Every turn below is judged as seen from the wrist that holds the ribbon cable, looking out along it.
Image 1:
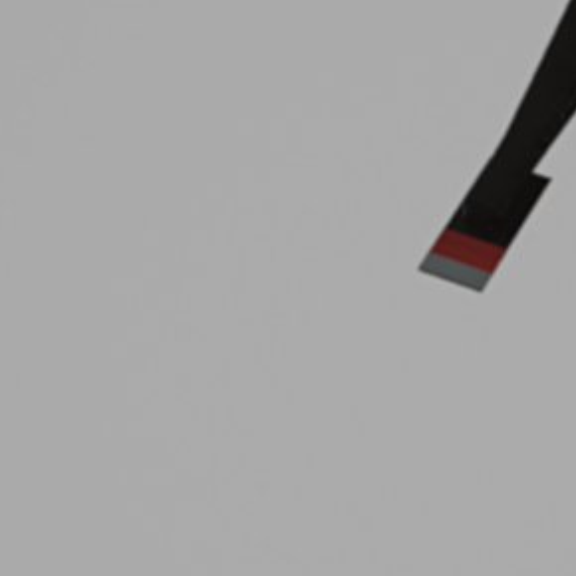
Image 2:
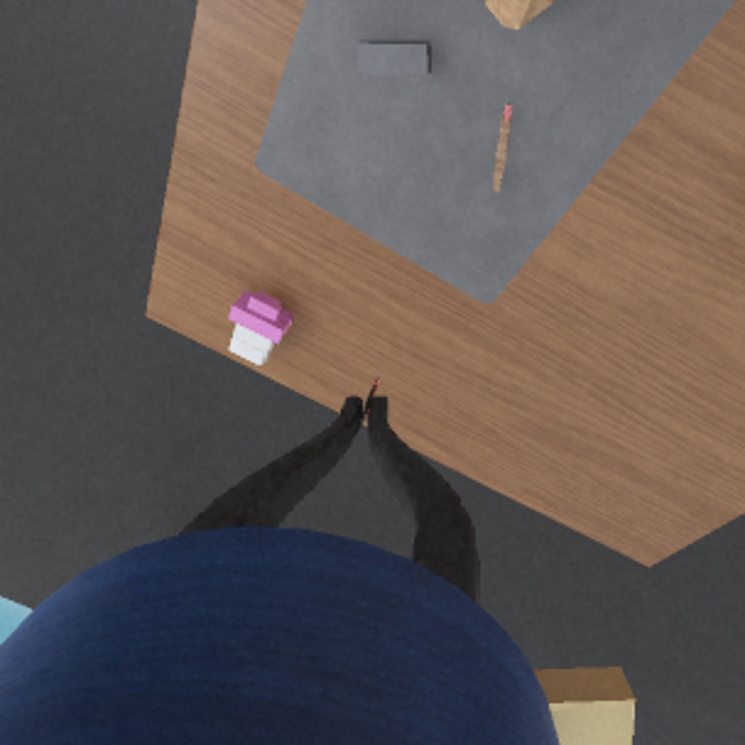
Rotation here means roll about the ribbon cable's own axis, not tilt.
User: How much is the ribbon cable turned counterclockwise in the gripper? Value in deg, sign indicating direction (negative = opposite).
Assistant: -18
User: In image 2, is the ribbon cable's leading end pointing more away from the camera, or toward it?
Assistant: away
